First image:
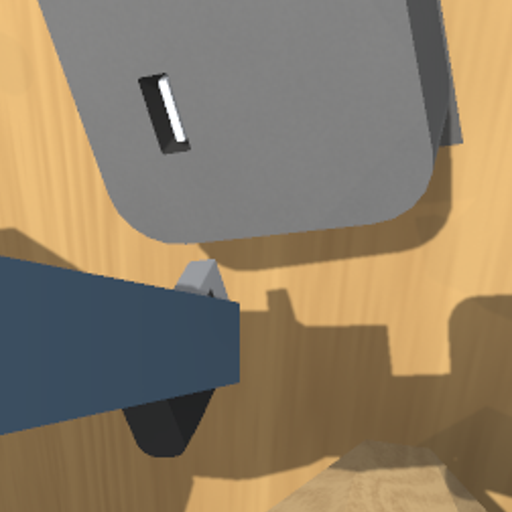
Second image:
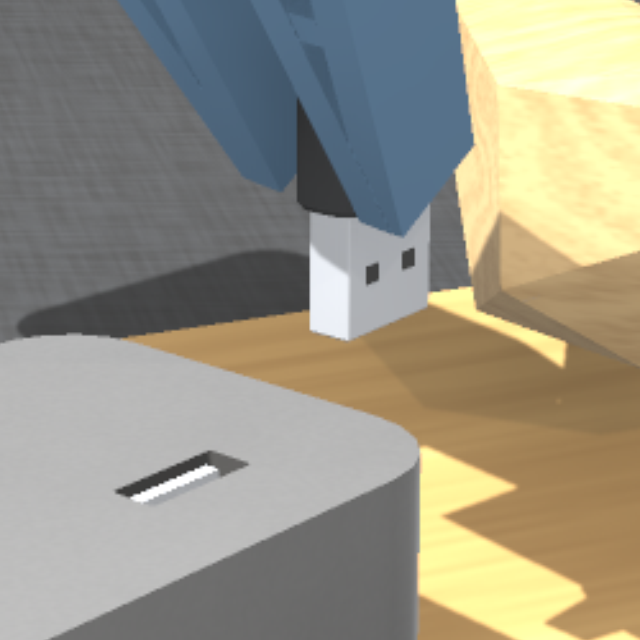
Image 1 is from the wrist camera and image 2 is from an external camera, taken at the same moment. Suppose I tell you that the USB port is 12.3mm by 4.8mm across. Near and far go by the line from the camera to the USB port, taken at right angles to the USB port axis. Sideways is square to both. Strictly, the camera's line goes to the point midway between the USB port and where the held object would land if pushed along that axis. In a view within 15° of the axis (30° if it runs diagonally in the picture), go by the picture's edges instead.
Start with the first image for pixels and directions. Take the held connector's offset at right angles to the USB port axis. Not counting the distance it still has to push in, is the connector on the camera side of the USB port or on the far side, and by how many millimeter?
On the far side, 18.2 mm.

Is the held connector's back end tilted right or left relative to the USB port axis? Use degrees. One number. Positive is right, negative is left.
0
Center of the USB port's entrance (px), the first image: [164, 114]
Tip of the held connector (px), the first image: [213, 292]
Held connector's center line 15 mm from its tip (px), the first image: [183, 349]
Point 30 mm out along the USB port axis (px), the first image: [88, 214]
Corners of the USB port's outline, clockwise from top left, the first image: [137, 78], [167, 72], [191, 150], [162, 154]
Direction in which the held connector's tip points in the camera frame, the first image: [0.31, -0.57, 0.76]
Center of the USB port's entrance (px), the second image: [182, 477]
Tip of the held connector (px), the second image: [369, 320]
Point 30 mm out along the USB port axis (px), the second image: [175, 141]
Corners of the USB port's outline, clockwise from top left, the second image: [111, 491], [210, 449], [251, 463], [153, 506]
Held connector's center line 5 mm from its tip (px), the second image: [370, 268]
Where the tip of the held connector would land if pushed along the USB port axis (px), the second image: [368, 386]
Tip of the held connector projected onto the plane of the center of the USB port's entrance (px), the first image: [224, 270]
